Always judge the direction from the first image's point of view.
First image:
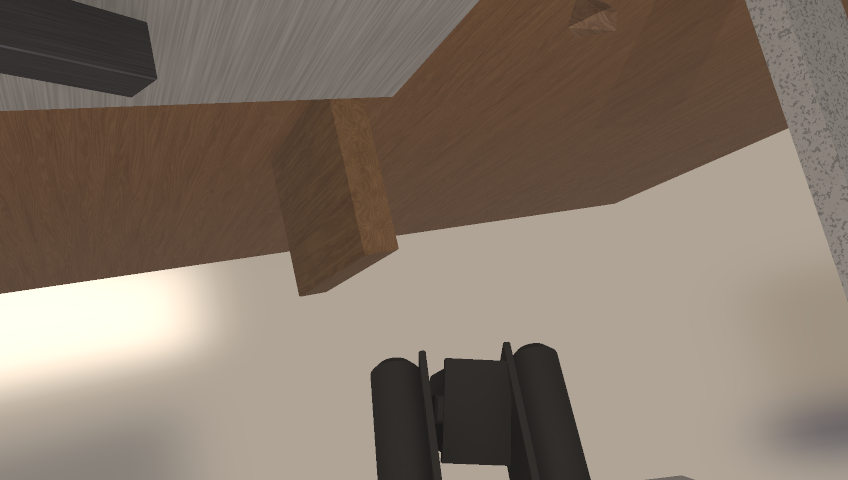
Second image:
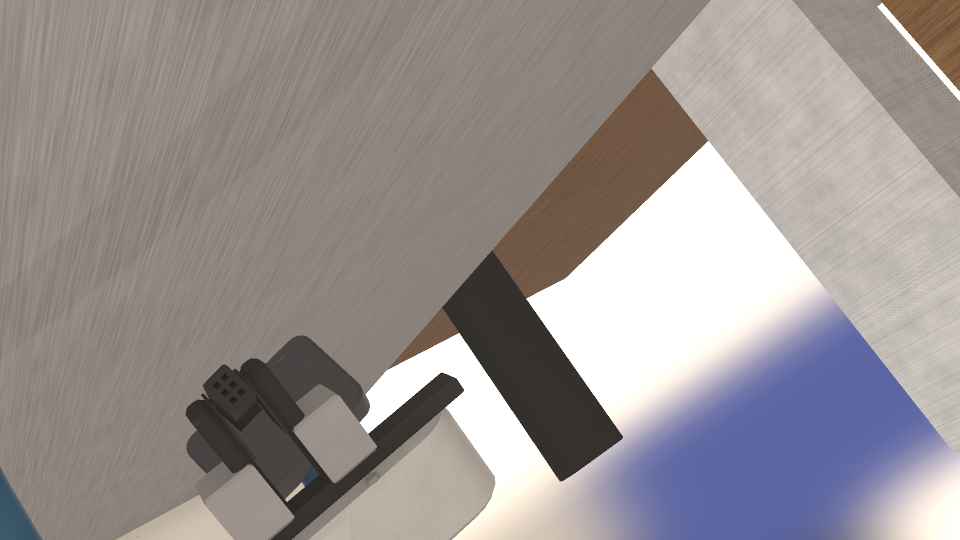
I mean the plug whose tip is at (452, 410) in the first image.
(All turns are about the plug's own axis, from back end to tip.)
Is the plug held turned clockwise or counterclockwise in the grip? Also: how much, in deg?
clockwise, 8 degrees

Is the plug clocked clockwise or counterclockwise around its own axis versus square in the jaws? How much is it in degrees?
clockwise, 8 degrees
